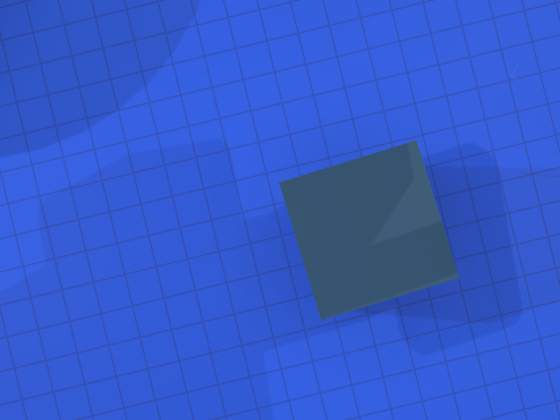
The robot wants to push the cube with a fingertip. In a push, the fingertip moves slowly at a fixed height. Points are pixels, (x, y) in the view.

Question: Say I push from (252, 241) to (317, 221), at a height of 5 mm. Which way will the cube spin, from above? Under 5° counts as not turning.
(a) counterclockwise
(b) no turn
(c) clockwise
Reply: c
